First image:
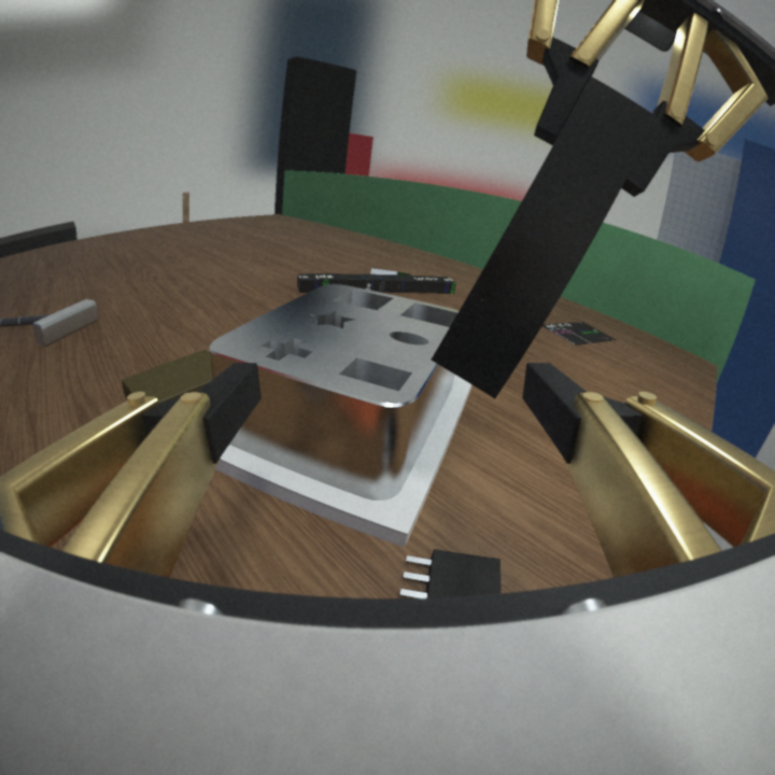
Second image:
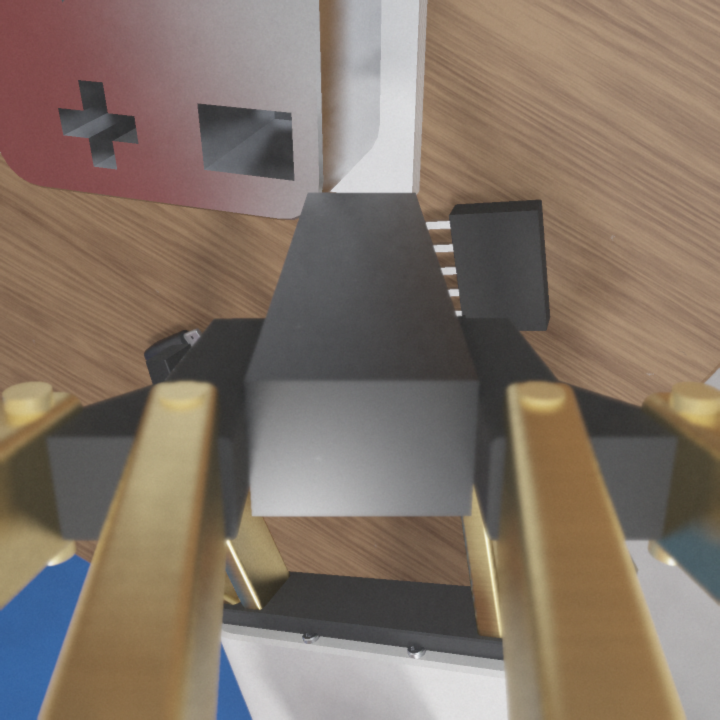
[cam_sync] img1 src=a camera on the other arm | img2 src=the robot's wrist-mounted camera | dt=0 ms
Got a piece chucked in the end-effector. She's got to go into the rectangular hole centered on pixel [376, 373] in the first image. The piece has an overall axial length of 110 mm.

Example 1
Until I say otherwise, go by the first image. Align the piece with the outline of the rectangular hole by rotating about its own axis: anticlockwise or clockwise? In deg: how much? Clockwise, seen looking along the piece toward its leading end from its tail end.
clockwise, 2°
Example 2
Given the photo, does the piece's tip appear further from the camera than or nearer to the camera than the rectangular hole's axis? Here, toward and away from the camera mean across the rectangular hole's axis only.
nearer
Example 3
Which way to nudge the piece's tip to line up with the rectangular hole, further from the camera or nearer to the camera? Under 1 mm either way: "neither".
further
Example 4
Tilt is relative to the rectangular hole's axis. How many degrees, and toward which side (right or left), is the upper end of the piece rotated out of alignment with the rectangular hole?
20° to the right
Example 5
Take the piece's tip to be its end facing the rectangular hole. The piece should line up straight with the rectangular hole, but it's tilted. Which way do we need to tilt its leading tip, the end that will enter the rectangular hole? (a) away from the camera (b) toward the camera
a
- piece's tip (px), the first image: [465, 373]
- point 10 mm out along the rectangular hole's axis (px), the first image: [378, 351]
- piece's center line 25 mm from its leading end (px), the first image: [503, 310]
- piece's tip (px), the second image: [361, 228]
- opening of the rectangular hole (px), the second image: [246, 142]
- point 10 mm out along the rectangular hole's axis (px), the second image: [228, 155]
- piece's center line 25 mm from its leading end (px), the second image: [361, 255]
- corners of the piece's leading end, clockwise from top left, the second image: [307, 192], [415, 192], [413, 262], [309, 263]
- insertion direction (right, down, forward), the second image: [0.31, -0.52, 0.80]
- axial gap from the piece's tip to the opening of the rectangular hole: 16.0 mm
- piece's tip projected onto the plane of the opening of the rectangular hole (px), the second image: [381, 203]
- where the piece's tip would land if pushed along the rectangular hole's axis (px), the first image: [456, 412]
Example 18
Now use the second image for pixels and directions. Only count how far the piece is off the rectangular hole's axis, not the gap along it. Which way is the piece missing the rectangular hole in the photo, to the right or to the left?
It's missing it to the right.
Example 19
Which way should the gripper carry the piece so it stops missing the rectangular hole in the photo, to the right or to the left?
It should carry it to the left.
